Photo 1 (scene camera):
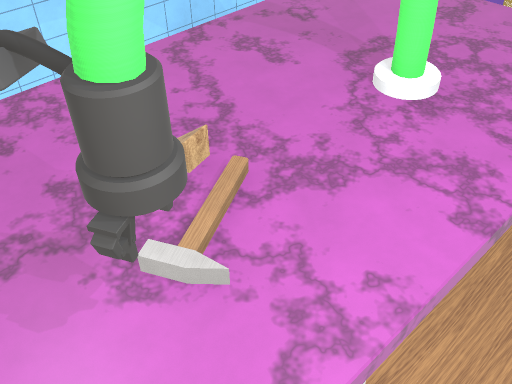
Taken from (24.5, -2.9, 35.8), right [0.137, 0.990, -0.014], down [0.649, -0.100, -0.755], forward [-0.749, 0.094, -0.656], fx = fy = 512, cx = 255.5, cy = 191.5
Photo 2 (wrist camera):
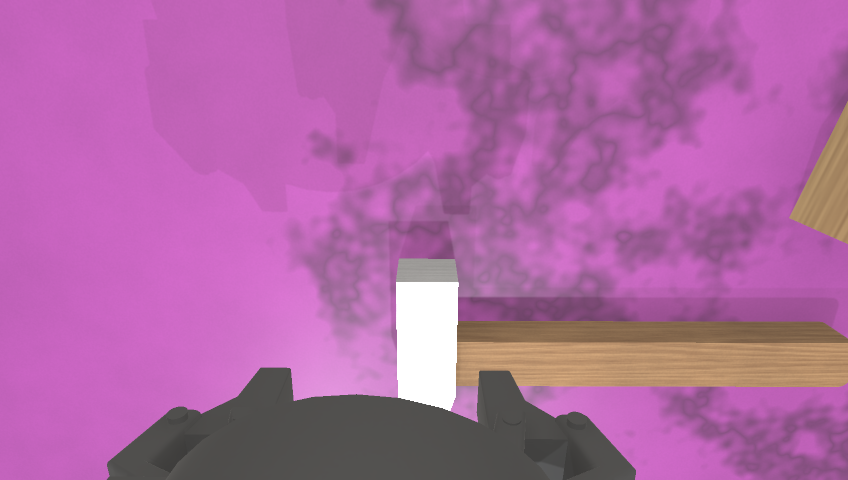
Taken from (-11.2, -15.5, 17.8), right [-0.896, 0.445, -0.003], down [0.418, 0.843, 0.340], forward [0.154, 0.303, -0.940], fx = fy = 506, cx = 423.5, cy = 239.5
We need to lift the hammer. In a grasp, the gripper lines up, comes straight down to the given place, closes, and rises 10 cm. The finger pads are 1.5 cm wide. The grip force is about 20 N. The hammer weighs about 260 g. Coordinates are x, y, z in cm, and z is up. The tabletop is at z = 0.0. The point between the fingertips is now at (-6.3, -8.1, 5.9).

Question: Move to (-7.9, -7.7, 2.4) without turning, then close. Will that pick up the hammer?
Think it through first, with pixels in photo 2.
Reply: Open fingertips: (363, 319) and (515, 321)
Their height above the table: 2.4 cm
Way in: clear.
Between the pads: nothing. They close 0.3 cm short of it.
Answer: No
